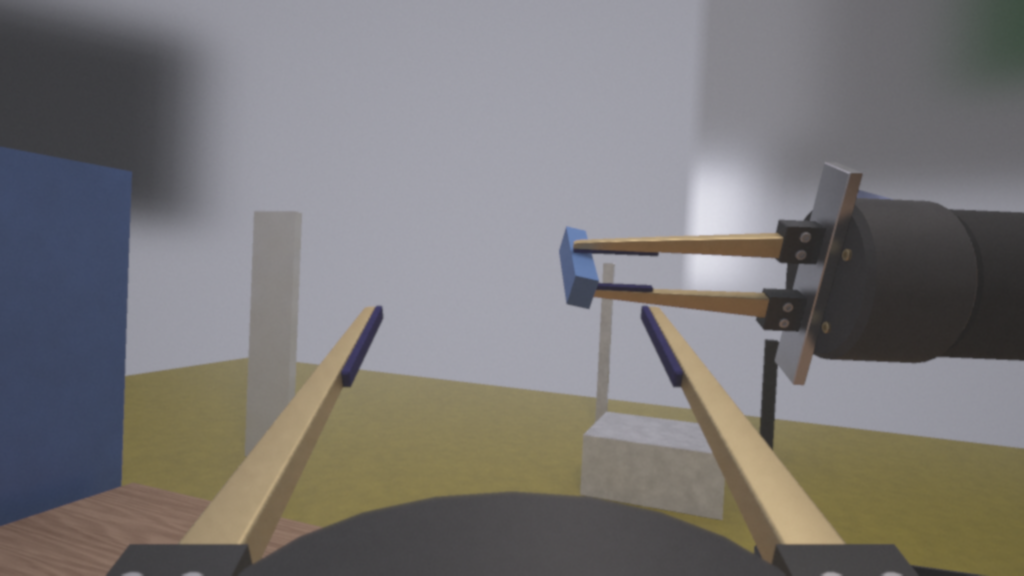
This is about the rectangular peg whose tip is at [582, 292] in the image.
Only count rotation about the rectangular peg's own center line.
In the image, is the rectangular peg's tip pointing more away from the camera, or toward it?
Toward

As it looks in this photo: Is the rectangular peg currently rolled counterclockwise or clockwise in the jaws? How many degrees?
Clockwise, 11°
